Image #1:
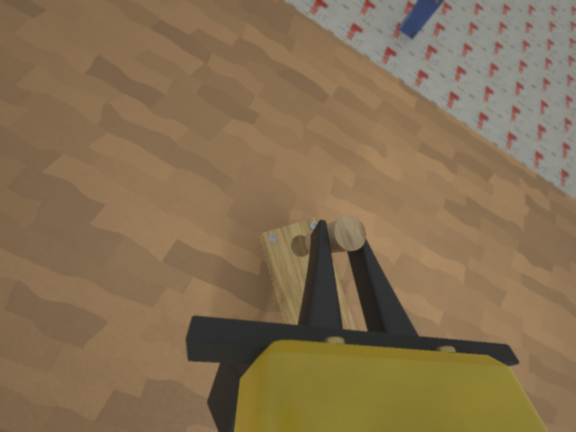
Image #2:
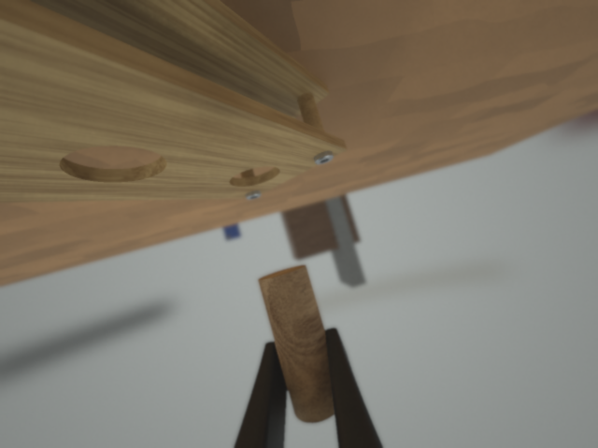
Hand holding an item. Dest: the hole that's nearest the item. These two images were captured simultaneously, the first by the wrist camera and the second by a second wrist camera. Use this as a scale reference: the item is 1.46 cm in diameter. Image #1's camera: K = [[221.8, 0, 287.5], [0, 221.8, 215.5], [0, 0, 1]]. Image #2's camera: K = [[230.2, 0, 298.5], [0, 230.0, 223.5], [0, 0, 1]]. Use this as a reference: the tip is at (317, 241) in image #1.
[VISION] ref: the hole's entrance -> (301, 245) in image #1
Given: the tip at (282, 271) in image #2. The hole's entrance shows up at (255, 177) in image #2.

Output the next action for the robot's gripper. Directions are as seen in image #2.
It's lined up and straight, so push it straight in.
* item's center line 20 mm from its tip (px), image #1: (332, 237)
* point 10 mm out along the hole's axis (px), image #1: (306, 244)
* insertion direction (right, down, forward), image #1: [-0.25, 0.21, 0.95]
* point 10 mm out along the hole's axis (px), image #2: (264, 209)
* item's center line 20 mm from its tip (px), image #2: (301, 340)
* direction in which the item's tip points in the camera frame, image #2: [-0.28, -0.96, 0.08]
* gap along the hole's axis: 29.2 mm
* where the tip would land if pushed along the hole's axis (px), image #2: (255, 177)
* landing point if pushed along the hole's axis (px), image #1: (301, 245)
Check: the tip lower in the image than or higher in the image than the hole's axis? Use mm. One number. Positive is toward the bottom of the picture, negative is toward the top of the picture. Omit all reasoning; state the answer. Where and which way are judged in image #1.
0.1
